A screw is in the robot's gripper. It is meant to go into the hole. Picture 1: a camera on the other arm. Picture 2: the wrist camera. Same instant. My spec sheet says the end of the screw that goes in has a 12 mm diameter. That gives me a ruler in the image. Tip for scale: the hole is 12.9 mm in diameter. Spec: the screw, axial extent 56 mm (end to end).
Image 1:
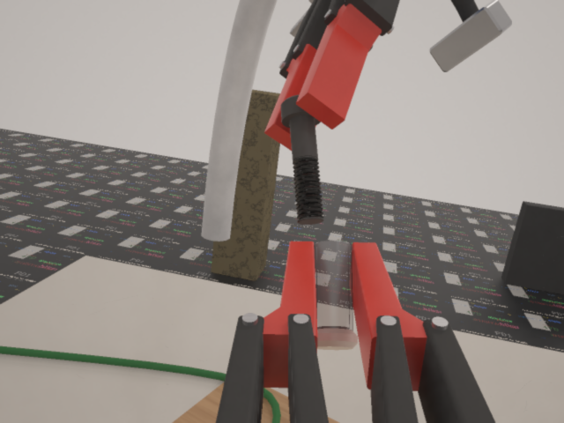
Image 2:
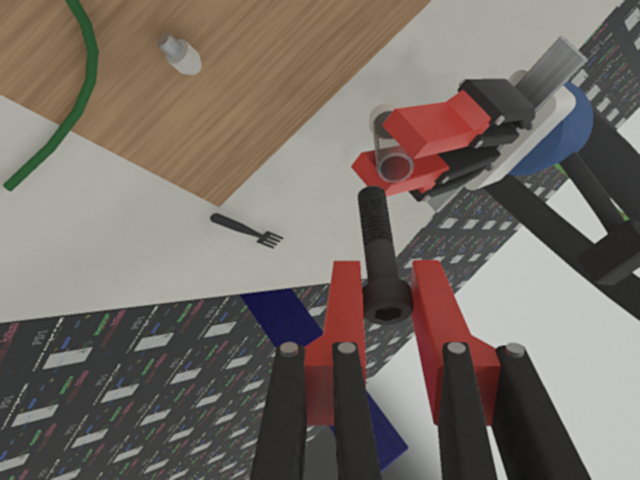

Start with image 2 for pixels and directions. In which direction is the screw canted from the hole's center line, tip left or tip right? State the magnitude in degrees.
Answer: 2° left
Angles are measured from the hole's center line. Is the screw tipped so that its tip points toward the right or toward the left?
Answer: Its tip points toward the left.
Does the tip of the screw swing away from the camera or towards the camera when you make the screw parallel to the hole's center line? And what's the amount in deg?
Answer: 9° away
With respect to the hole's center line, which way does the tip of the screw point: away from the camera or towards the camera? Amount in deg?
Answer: 9° towards
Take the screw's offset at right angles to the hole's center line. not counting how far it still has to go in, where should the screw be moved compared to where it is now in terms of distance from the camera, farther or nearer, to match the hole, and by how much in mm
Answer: nearer, 2.1 mm
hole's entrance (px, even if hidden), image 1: (332, 245)
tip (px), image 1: (310, 222)
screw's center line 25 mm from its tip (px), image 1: (306, 167)
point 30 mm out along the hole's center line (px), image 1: (331, 178)
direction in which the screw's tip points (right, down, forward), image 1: [0.08, 0.97, -0.23]
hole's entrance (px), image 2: (395, 168)
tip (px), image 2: (371, 194)
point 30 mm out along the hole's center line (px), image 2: (402, 215)
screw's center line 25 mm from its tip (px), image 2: (378, 242)
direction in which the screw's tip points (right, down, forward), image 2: [-0.06, -0.80, 0.60]
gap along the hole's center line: 12.6 mm
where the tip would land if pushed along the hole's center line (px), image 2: (369, 175)
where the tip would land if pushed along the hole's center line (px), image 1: (310, 250)
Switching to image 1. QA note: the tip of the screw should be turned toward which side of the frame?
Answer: Left
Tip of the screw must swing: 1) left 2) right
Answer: 1
